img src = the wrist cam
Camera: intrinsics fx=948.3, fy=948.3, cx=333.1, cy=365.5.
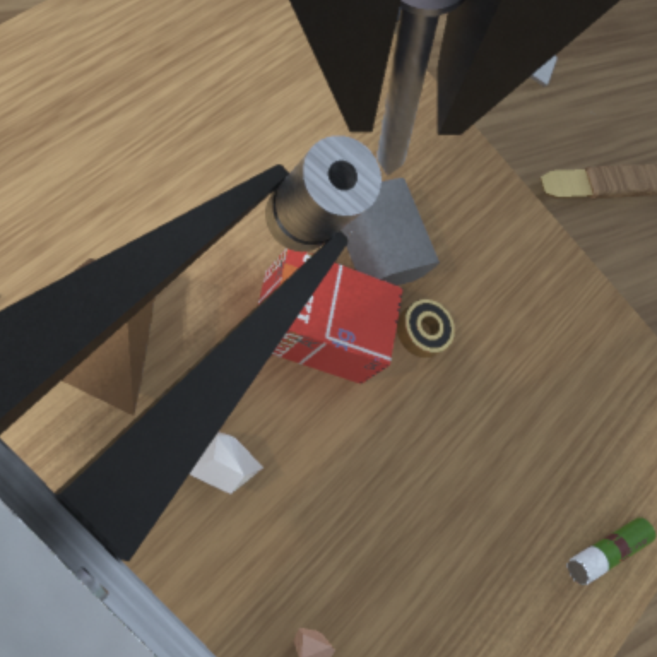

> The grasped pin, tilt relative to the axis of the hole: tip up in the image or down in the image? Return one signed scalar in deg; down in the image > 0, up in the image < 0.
4

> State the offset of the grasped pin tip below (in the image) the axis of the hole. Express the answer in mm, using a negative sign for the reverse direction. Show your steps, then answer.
Tip at [388, 173], hole at [342, 175]
Gap along the axis ≈ 19.2 mm
Pushed straight in, it lands at [339, 215]
Its miss has a component of 40.2 px down in the image
Scale that way ≈ 6.58 px/mm
Offset = 40.2 / 6.58 = 6.1 mm
Answer: 6.1

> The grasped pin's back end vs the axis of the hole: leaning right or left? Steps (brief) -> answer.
Tip at [388, 173]
30 mm back along its center line: [413, 48]
If it were straight, that would be at [502, 75]
The difference has a component of 83.4 px left
At about 9.46 px/mm, that's 83.4 / 9.46 = 8.8 mm
Its back end leans asin(8.8 / 30) = 17° that way, so its tip points right
Answer: left

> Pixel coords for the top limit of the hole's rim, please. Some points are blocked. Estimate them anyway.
[342, 160]

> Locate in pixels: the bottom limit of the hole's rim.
[342, 190]

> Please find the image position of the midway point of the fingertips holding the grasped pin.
[404, 101]

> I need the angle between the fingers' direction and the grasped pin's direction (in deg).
0

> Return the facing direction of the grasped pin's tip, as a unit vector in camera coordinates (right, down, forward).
[-0.02, 0.20, 0.98]

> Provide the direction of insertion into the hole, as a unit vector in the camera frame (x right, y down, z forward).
[-0.32, 0.13, 0.94]

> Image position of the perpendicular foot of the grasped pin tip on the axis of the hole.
[391, 128]
